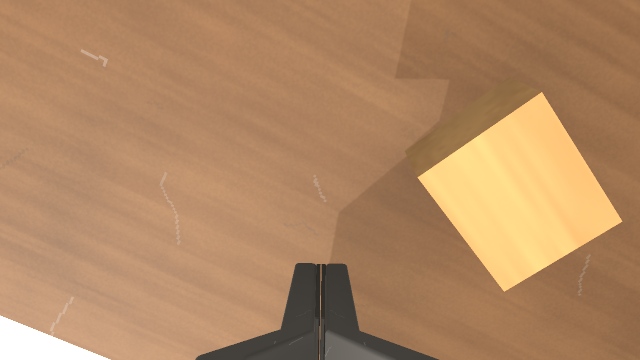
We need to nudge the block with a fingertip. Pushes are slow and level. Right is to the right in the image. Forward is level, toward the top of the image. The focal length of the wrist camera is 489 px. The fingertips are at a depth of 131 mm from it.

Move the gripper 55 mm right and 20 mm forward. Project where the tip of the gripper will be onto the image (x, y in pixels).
[540, 232]

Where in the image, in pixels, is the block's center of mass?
[506, 184]

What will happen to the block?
It slides, and turns counterclockwise by about 50° (seen from above).
